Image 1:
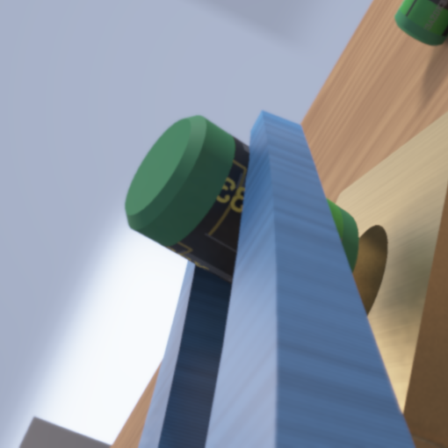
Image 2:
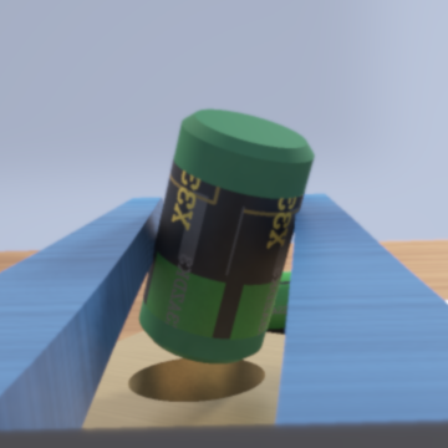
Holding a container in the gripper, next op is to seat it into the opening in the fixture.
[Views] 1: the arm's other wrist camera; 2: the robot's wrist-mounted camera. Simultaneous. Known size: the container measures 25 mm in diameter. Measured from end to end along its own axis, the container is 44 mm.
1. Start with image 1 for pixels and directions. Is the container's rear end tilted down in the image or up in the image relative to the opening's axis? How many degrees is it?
Up, 6°

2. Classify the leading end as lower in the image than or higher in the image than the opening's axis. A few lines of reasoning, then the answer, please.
Leading end at [323, 265], opening at [356, 283]
Gap along the axis ≈ 8.4 mm
Pushed straight in, it lands at [358, 280]
Its miss has a component of 3.2 px up in the image
Scale that way ≈ 4.68 px/mm
Offset = 3.2 / 4.68 = 0.7 mm
Answer: Higher

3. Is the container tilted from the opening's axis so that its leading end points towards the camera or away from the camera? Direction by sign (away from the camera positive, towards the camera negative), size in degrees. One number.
17

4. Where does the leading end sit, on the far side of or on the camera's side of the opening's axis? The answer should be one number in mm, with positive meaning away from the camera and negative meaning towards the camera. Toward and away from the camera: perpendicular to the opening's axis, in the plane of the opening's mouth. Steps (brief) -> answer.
Image 1: leading end at [323, 265], opening at [356, 283]
Image 2: leading end at [199, 337], opening at [197, 377]
Let g be the gap along the axis, d the offset away from image 1's camera, and s the offset downward in image 1
s ≈ -0.7 mm
In image 1 it looks 7.8 mm out along the axis: 0.94 g + 0.34 d = 7.8
In image 2 it looks 0.9 mm across the axis (right is positive): -0.57 d - 0.82 s = 0.9
Solving: g = 8.5 mm, d = -0.6 mm
Answer: -0.6
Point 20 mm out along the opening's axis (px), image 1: [273, 248]
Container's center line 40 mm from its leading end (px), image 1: [172, 174]
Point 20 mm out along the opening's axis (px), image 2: [192, 280]
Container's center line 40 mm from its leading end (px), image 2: [246, 146]
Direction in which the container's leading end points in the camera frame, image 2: [-0.27, 0.90, 0.35]
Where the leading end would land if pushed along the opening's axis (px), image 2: [201, 377]

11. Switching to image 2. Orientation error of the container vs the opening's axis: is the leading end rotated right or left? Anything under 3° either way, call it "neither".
Left

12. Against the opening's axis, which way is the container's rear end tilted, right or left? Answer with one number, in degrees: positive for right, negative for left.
15
